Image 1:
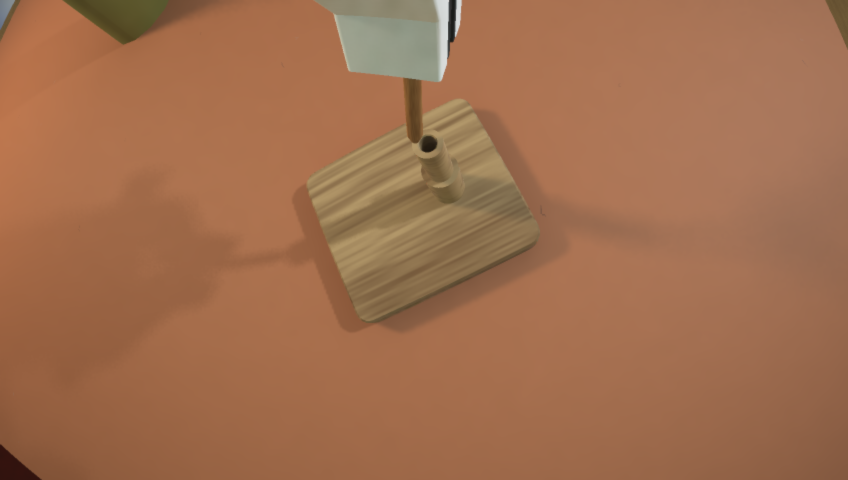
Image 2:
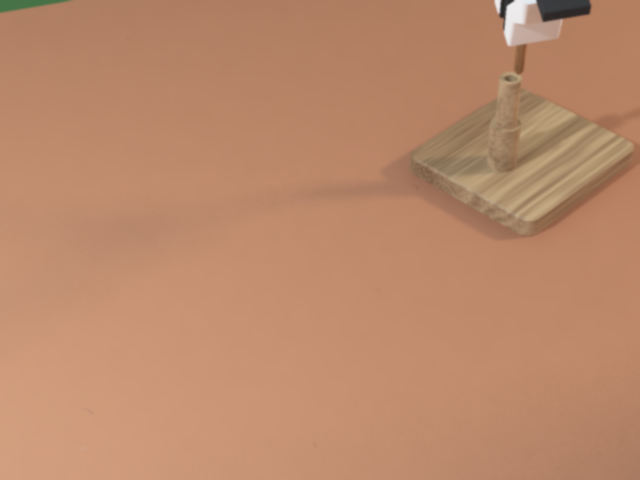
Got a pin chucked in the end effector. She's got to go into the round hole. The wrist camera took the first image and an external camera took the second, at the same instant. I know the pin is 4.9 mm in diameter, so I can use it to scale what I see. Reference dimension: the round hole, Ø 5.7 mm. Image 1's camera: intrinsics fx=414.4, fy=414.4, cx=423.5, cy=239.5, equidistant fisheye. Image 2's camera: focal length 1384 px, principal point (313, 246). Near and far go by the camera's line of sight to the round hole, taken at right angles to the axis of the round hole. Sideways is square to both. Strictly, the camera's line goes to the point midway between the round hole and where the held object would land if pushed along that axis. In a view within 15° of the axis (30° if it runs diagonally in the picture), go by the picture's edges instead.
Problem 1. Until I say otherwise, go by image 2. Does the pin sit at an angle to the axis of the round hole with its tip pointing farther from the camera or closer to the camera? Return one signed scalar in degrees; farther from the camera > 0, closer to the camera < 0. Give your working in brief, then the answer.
If it were straight, the pin would be seen about 57° from end-on
It's seen about 38° from end-on
Its tail end leans 57 - 38 = 19° closer to the camera, so its tip points farther from the camera
Answer: 19
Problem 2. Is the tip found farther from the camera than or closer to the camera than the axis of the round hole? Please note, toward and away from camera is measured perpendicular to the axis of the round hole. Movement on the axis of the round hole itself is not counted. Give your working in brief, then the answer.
Image 2: tip at (518, 72), round hole at (510, 77)
Image 1: tip at (415, 140), round hole at (427, 143)
Let g be the gap along the axis, d the offset away from image 2's camera, and s the offset to the right in image 2
s ≈ 3.2 mm
In image 2 it looks 2.7 mm out along the axis: 0.84 g + 0.54 d = 2.7
In image 1 it looks 2.5 mm out along the axis: 0.43 g - 0.55 d + 0.72 s = 2.5
Solving: g = 2.3 mm, d = 1.4 mm
Answer: Farther
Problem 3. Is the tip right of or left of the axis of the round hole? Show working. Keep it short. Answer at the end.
Tip at (518, 72), round hole at (510, 77)
Gap along the axis ≈ 2.3 mm
Pushed straight in, it lands at (518, 76)
Its miss has a component of 7.2 px right
Scale that way ≈ 2.25 px/mm
Offset = 7.2 / 2.25 = 3.2 mm
Answer: Right
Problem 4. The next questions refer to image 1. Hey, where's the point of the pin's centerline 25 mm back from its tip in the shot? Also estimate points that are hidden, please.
(412, 79)
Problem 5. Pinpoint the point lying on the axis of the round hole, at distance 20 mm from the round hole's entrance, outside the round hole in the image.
(414, 115)
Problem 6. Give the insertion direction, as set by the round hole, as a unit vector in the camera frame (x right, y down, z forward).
[0.19, 0.17, 0.97]
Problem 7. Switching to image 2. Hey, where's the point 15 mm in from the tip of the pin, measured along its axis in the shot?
(520, 51)
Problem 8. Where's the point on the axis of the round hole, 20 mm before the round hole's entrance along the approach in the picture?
(514, 39)
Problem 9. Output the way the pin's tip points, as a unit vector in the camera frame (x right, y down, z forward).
[0.06, 0.51, 0.86]
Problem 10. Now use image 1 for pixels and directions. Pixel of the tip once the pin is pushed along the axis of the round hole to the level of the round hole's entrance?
(416, 143)
